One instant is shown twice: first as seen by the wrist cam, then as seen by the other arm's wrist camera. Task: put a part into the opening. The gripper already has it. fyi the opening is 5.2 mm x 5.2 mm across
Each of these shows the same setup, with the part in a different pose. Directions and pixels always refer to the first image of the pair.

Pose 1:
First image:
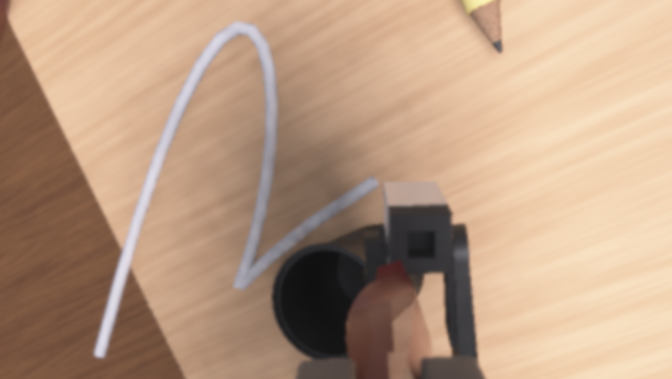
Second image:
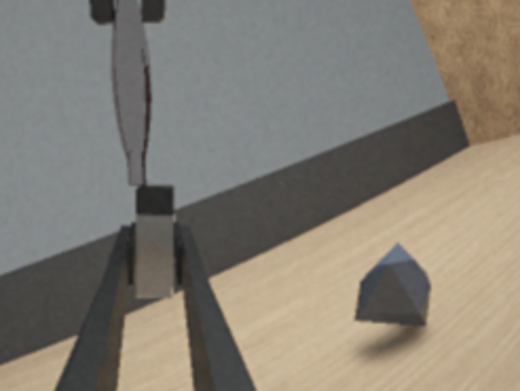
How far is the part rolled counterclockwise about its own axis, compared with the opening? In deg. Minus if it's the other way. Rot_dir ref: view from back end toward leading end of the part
18
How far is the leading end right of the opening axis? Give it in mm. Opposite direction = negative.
-6
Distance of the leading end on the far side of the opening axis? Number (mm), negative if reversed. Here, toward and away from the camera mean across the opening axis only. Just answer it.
4
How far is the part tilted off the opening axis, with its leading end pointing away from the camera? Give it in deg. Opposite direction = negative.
1
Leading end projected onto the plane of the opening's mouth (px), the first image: x=393, y=274

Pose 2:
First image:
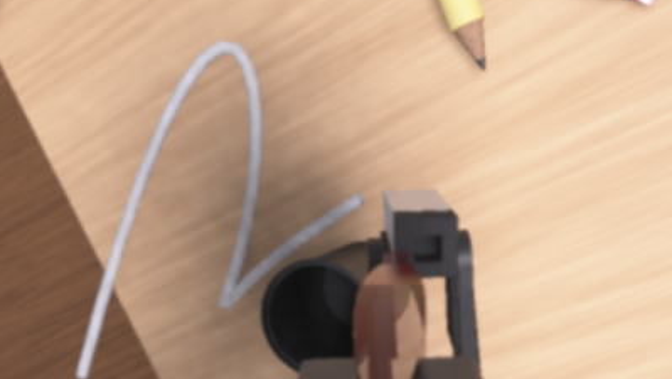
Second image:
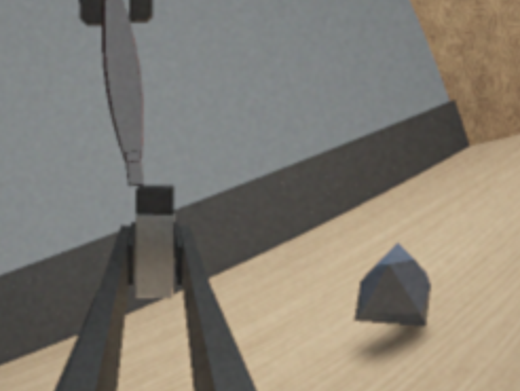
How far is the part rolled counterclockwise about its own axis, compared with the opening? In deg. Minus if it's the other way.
0
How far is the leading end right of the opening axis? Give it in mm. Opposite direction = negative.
-6
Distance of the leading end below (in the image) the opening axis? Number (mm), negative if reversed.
2
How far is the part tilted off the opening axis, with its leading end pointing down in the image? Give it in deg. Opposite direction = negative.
-4
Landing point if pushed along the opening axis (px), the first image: x=396, y=262

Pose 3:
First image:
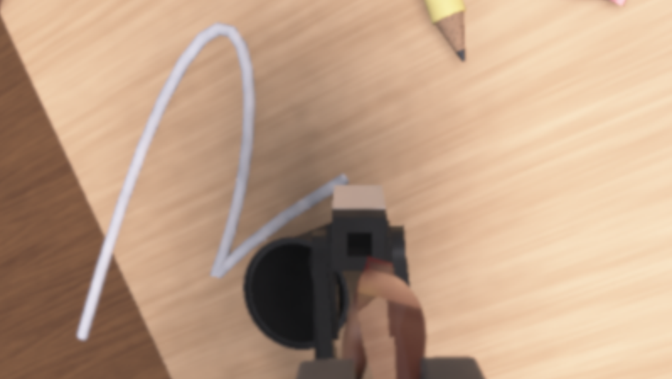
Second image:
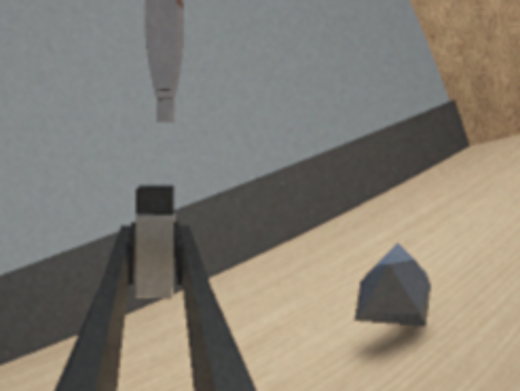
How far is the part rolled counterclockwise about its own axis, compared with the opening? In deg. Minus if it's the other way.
-15
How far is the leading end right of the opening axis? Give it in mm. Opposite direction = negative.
3
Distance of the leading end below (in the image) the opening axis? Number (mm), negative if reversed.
0
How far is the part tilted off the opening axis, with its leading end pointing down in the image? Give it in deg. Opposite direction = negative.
0
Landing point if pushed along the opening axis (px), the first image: x=373, y=244

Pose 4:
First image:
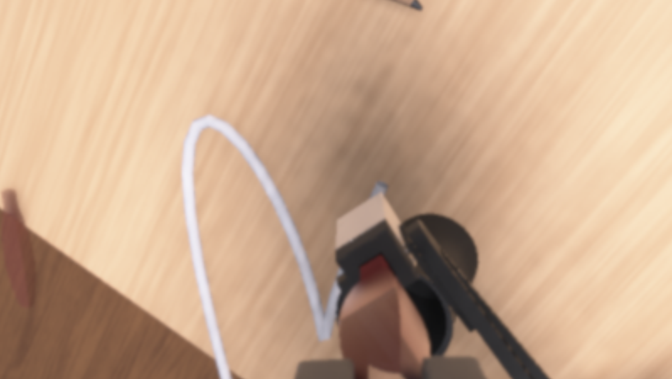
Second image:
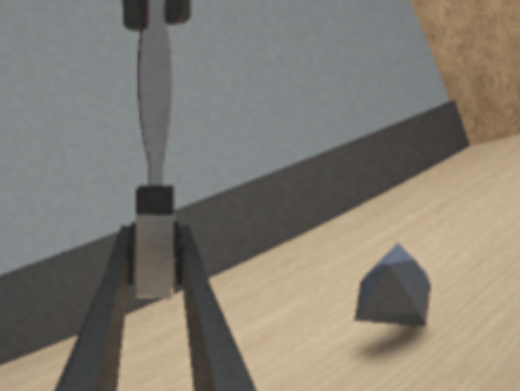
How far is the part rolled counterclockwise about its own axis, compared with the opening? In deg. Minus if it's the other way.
0
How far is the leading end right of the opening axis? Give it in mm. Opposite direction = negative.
0
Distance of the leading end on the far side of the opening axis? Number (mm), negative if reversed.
0
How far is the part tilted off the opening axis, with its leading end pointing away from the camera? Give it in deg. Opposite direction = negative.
0
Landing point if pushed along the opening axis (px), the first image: x=377, y=270

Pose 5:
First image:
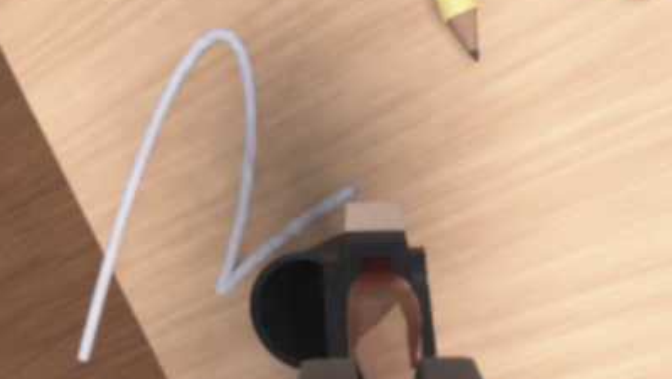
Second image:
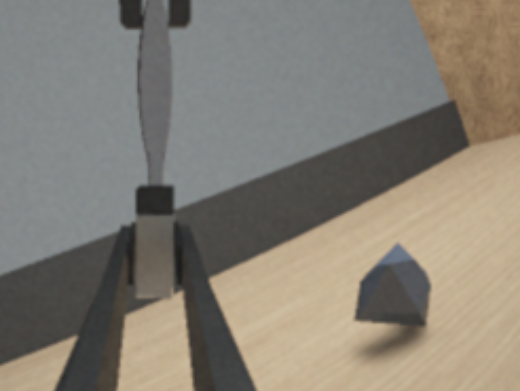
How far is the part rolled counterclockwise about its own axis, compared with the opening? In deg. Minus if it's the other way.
0
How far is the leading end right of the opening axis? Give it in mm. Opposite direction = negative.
0
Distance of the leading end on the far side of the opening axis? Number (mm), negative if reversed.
0
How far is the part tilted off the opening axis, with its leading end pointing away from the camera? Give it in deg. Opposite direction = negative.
0
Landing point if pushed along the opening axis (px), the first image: x=376, y=271
